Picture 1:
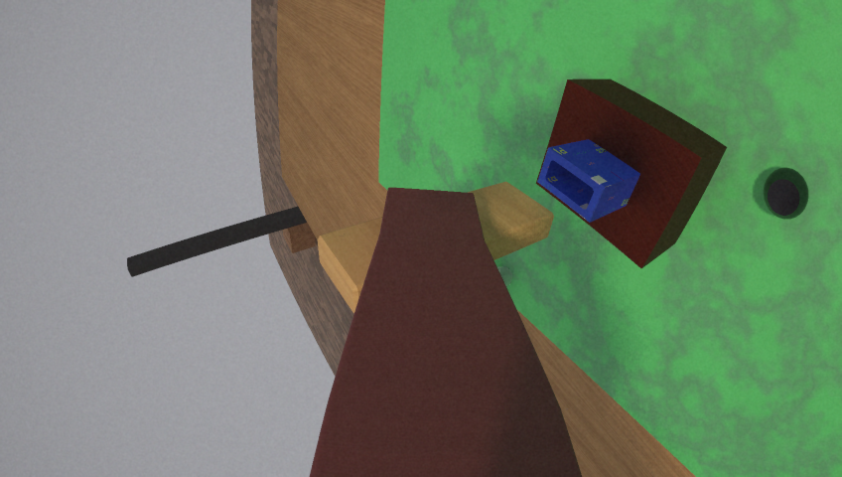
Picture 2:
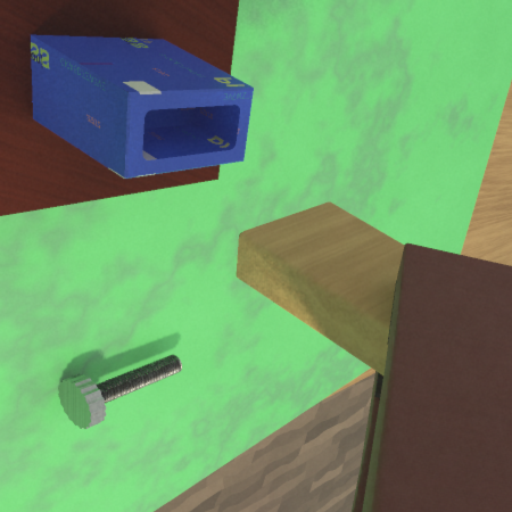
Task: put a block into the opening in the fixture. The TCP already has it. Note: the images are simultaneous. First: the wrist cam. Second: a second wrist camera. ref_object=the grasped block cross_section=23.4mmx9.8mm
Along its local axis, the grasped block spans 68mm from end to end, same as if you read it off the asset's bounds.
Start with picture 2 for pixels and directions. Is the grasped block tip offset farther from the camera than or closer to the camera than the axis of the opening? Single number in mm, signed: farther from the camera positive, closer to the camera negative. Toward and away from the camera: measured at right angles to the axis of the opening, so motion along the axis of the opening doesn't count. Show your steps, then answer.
Picture 2: leading end at [282, 236], opening at [193, 131]
Picture 1: leading end at [527, 208], opening at [568, 184]
Let g be the gap along the axis, d the offset away from picture 2's camera, and s the offset downward in picture 2
s ≈ 8.6 mm
In picture 2 it looks 21.5 mm out along the axis: 0.71 g + 0.71 d - 0.03 s = 21.5
In picture 1 it looks 3.4 mm across the axis (down is positive): -0.98 d - 0.21 s = 3.4
Solving: g = 36.0 mm, d = -5.3 mm
Final answer: -5.3
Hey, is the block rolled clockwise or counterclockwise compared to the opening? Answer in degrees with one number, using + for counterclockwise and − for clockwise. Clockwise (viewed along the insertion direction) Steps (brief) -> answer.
Across its leading end, its midline runs from [280, 254] to [284, 217]
Matched to the opening, that would run from [279, 254] to [286, 217]
So it's rolled about 5° counterclockwise
Final answer: 5
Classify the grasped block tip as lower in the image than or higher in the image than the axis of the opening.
Lower
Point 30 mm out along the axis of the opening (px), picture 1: [518, 200]
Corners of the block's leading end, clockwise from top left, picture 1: [508, 183], [553, 214], [547, 234], [503, 202]
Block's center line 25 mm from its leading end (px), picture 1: [470, 228]
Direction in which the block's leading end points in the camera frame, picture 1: [0.83, -0.28, 0.49]
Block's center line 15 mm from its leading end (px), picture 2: [343, 273]
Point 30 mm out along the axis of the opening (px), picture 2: [297, 192]
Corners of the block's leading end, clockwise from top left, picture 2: [239, 233], [325, 203], [319, 238], [236, 271]
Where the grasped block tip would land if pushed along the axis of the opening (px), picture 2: [155, 156]
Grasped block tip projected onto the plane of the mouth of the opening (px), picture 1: [588, 186]
